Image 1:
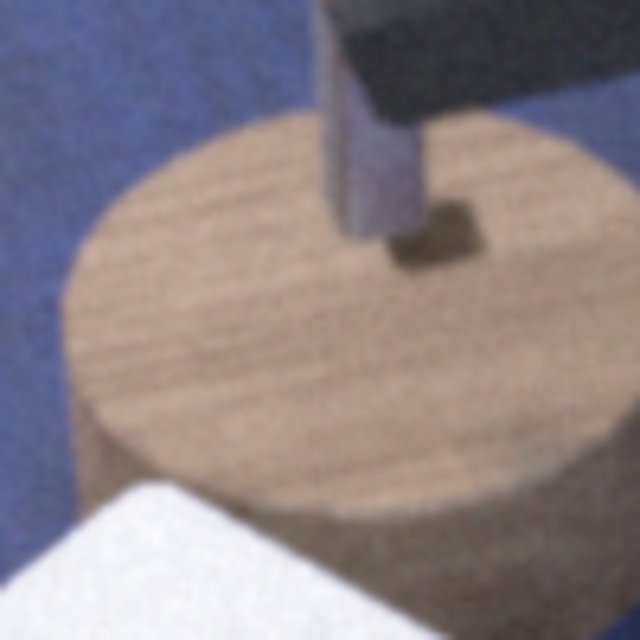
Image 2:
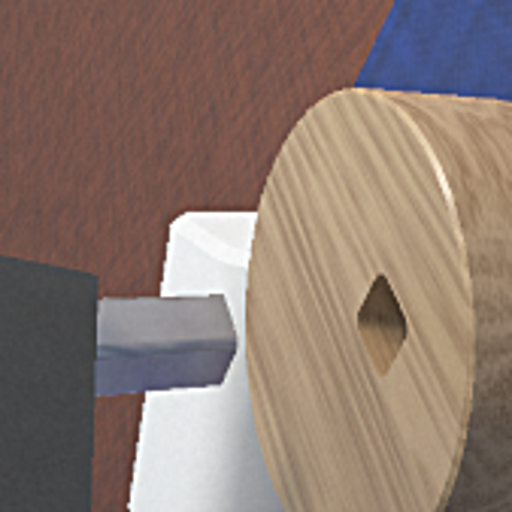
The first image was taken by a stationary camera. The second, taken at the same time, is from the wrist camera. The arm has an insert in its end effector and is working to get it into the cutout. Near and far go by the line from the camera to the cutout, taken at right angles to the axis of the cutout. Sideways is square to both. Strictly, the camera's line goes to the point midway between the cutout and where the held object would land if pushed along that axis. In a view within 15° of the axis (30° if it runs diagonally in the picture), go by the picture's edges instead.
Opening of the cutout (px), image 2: x=381, y=324
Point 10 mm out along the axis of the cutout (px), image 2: x=308, y=327
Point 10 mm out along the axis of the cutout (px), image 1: x=428, y=151
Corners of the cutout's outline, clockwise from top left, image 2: x=381, y=266, x=411, y=328, x=381, y=384, x=353, y=320
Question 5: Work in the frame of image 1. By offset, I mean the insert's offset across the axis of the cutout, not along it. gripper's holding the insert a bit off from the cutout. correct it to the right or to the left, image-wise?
to the right
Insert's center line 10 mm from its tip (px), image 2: x=143, y=344
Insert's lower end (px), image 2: x=220, y=339
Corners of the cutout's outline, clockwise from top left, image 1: x=370, y=215, x=466, y=193, x=495, y=255, x=399, y=277
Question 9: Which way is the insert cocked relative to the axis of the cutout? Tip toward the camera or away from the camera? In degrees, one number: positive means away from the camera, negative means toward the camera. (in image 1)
2
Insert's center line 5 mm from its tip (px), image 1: x=374, y=166
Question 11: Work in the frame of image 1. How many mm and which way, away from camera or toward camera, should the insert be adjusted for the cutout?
13 mm away from the camera.
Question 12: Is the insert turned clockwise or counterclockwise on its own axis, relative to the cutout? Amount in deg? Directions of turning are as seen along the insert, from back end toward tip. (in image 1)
0°
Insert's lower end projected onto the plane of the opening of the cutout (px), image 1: x=382, y=332
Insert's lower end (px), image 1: x=376, y=208
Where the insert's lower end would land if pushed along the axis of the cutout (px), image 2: x=324, y=335
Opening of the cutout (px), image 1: x=432, y=235
